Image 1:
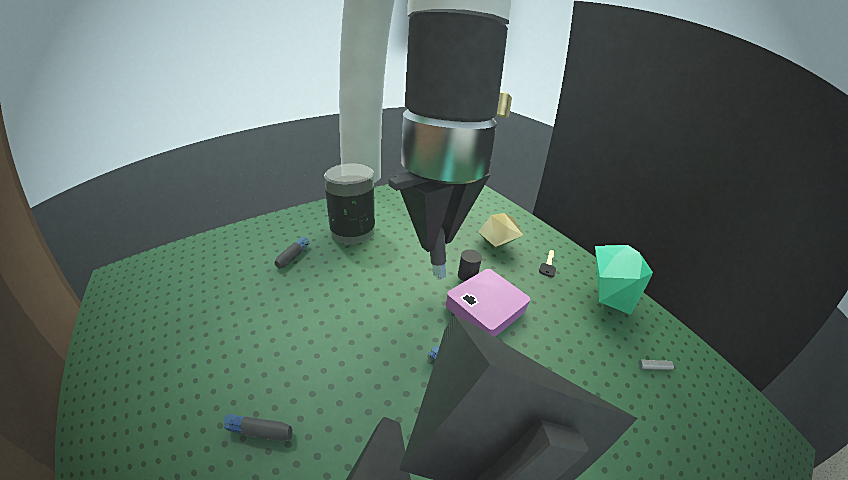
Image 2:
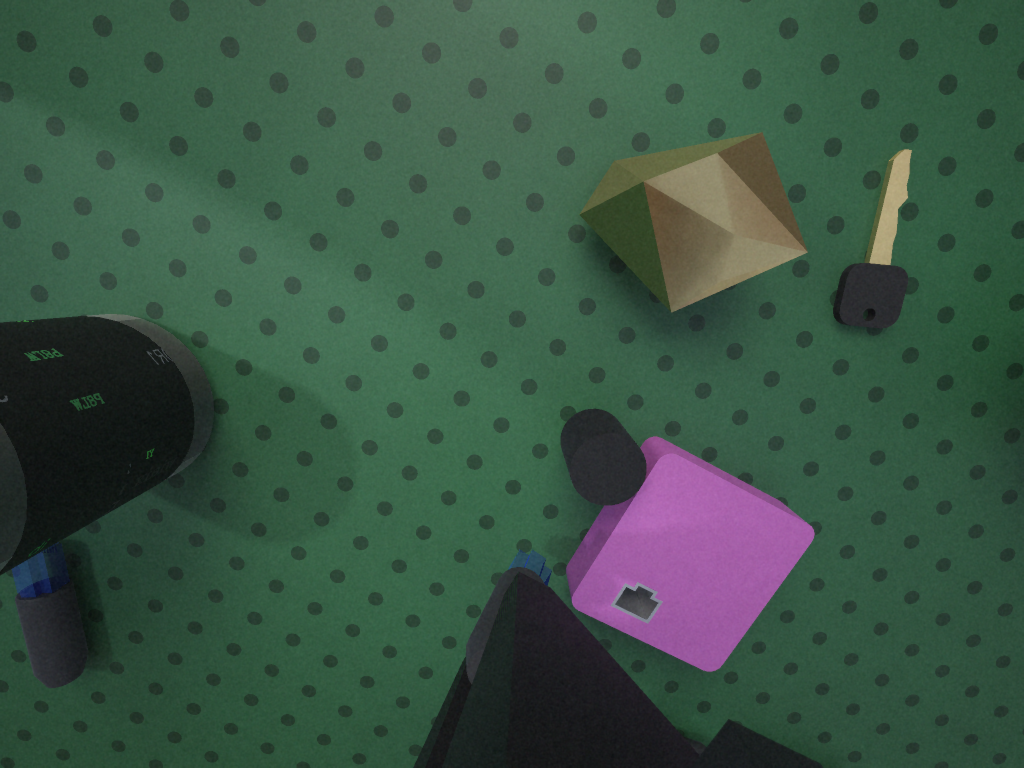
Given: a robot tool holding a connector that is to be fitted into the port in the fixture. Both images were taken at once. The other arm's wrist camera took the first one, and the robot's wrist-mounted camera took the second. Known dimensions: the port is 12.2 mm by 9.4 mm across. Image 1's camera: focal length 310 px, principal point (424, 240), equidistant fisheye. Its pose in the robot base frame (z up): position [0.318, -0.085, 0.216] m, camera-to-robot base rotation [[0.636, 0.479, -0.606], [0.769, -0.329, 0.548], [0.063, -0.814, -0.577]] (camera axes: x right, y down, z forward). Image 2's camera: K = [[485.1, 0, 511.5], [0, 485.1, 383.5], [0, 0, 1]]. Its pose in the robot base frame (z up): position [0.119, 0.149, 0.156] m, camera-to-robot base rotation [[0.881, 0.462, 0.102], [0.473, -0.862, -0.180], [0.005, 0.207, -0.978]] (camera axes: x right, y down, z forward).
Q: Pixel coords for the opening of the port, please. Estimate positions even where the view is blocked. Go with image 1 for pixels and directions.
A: (469, 299)
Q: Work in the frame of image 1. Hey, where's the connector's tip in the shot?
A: (439, 276)
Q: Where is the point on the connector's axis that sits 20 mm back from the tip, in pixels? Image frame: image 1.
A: (438, 257)
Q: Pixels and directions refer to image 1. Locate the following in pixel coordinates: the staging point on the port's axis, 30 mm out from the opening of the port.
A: (474, 275)
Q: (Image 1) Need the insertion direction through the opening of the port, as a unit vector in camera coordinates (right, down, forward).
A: [-0.06, 0.81, 0.58]
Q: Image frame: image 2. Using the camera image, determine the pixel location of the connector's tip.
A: (530, 567)
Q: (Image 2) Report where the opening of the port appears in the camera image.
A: (636, 603)
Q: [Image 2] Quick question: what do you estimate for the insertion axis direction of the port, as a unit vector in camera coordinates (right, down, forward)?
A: [-0.01, -0.21, 0.98]
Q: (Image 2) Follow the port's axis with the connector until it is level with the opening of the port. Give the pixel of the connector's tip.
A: (530, 561)
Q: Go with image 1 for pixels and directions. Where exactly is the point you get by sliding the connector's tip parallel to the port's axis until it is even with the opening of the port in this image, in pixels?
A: (439, 278)
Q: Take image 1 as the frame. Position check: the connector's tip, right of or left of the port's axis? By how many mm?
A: Left, 31 mm
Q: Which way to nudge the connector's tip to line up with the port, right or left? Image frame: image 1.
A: Right
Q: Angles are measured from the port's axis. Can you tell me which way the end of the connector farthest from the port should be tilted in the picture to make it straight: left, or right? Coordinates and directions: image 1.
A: Right
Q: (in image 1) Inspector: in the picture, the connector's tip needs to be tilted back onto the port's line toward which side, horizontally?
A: Left
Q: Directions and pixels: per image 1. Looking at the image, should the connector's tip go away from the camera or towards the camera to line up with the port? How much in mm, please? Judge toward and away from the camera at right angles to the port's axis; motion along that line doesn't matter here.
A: Towards, 21 mm
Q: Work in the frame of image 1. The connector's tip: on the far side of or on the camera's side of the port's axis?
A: Far side
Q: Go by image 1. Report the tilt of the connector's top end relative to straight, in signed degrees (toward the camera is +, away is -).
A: -10.3°
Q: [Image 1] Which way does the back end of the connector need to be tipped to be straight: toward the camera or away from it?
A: The back end needs to be tipped toward the camera.
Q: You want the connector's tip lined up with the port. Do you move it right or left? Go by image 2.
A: Right
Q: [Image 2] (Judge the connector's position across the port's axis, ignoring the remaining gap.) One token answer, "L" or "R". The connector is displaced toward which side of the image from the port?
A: L
